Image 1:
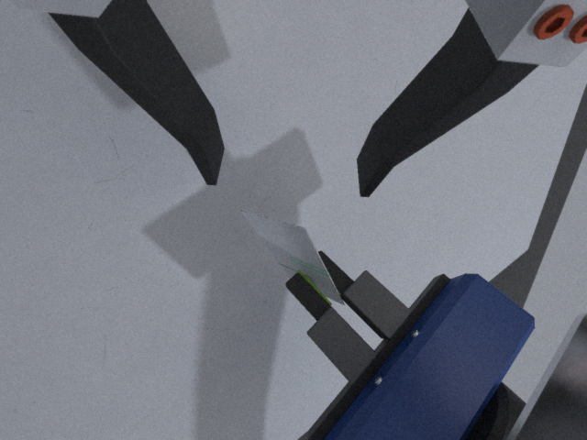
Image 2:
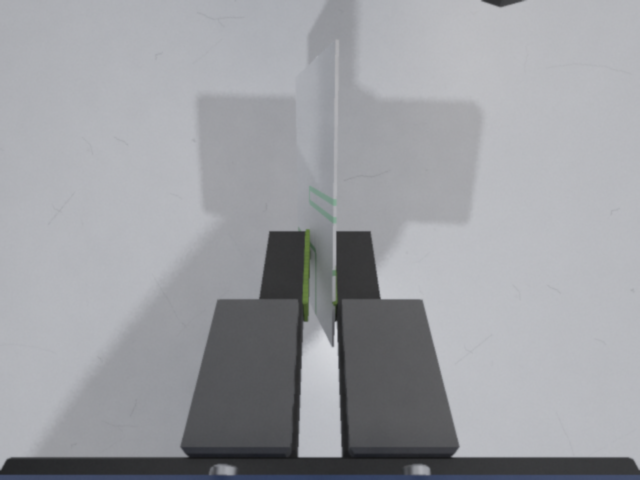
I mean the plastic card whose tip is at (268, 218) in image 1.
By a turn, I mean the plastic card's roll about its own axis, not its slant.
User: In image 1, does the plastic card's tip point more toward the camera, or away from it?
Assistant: toward
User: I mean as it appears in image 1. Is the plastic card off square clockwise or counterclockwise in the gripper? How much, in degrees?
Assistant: 14 deg counterclockwise
